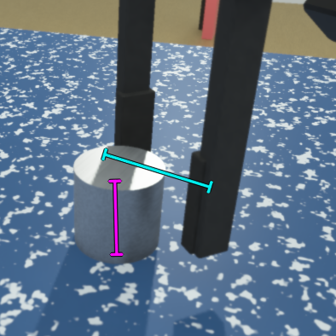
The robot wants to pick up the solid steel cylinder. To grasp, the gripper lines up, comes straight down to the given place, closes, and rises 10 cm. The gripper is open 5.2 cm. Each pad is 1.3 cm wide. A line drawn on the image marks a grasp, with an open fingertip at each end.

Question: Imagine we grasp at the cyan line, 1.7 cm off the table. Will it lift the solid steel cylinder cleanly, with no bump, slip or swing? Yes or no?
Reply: No
